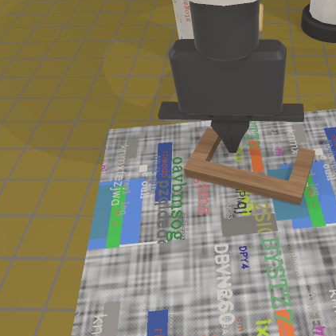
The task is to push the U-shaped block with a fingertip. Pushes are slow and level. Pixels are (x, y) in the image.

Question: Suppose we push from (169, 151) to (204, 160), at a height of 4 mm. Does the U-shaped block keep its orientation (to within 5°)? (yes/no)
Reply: yes
